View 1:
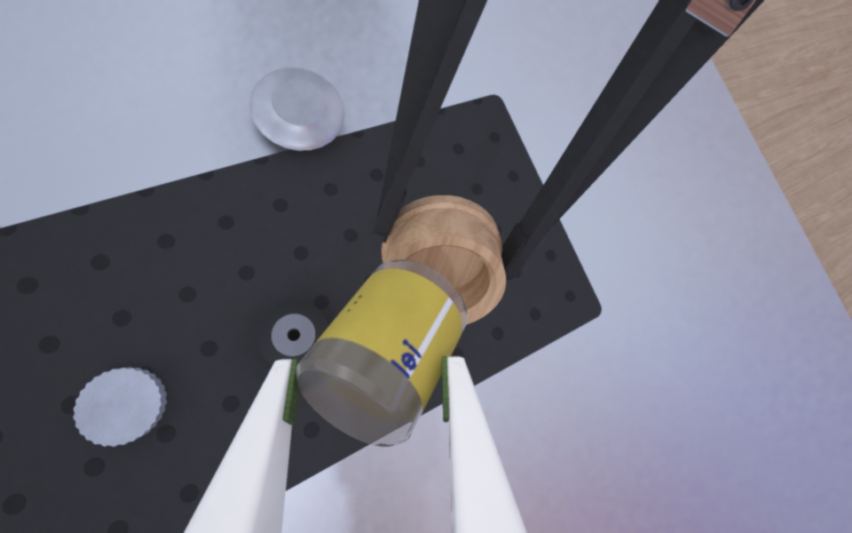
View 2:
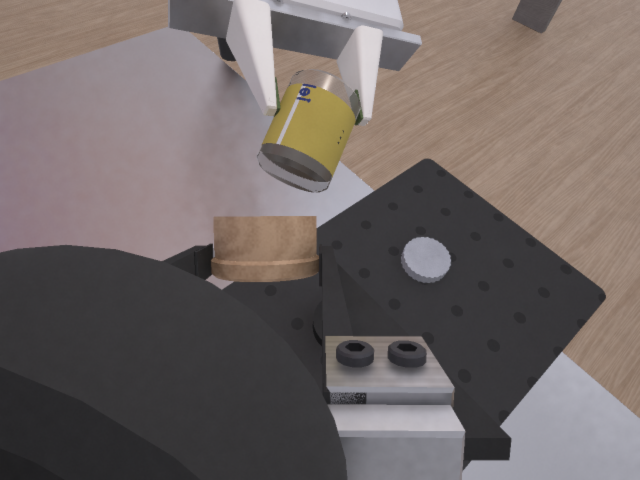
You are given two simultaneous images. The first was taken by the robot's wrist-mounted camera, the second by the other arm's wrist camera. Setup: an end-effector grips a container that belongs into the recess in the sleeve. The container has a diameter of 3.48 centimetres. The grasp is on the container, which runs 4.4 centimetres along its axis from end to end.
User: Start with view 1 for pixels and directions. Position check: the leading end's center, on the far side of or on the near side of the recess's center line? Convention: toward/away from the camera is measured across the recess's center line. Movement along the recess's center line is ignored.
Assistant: Near side
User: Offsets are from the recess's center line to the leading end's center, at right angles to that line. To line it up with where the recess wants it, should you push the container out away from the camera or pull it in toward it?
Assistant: Push out
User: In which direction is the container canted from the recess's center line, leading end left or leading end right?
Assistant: Right
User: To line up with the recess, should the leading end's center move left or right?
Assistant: Right
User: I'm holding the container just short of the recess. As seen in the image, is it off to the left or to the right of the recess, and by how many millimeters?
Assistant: To the left, 8.4 mm
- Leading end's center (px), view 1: (420, 298)
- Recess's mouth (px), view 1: (443, 286)
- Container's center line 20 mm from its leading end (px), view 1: (391, 342)
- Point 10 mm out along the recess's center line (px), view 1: (444, 305)
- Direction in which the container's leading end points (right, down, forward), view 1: [0.42, -0.60, 0.68]
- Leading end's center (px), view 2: (290, 177)
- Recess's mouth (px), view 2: (265, 216)
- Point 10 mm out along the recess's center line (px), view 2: (265, 194)
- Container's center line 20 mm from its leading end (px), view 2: (307, 137)
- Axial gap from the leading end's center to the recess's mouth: 17.4 mm
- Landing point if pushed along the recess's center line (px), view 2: (291, 216)
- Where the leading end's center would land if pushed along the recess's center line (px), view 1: (420, 264)
